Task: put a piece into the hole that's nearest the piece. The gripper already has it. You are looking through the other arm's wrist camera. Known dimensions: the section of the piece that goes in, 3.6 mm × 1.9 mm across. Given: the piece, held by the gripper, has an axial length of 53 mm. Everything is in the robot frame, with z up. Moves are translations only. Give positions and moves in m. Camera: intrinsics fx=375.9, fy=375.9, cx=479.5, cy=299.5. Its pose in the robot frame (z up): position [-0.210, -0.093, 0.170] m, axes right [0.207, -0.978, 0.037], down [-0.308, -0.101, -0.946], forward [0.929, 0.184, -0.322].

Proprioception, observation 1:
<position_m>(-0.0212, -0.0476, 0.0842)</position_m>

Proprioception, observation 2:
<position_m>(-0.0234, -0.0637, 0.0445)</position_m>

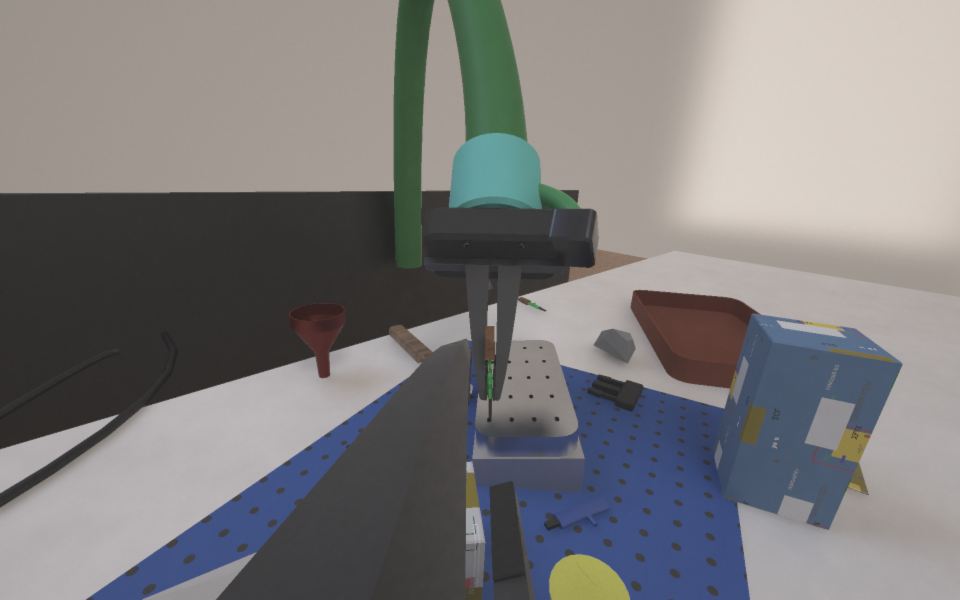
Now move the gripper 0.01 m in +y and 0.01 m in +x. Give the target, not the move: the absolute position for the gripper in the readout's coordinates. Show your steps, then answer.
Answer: Now at (-0.0234, -0.0637, 0.0445)
Move by (0.0100, 0.0100, 0.0000)
x: -0.0234 + 0.0100 = -0.0134
y: -0.0637 + 0.0100 = -0.0537
z: 0.0445 + 0.0000 = 0.0445
=> (-0.0134, -0.0537, 0.0445)
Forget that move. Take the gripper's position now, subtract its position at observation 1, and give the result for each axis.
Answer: (-0.0022, -0.0161, -0.0397)
